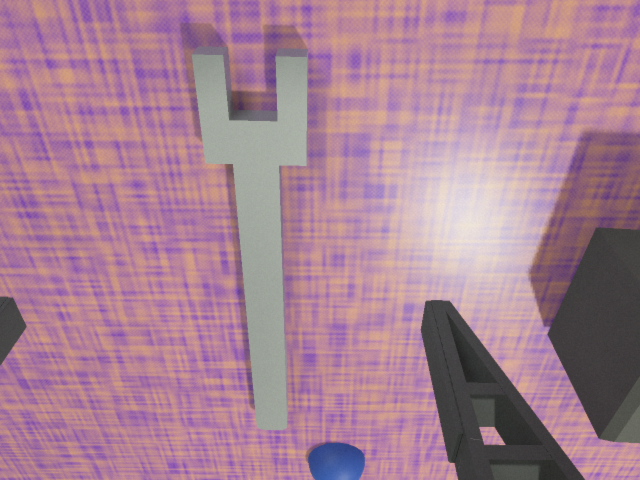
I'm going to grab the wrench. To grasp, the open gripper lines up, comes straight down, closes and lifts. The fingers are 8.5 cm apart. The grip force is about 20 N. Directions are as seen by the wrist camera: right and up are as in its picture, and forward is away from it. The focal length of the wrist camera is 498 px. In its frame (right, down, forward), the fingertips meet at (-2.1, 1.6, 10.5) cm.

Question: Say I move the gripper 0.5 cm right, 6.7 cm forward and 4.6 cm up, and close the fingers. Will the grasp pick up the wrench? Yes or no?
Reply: Yes

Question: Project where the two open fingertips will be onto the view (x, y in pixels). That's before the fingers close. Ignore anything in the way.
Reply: (150, 151) and (396, 153)

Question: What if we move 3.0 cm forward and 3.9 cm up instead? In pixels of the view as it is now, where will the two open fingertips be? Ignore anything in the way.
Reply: (86, 152) and (399, 154)

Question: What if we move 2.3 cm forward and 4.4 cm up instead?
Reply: (74, 128) and (404, 129)

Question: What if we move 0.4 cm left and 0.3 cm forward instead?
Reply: (11, 309) and (400, 312)
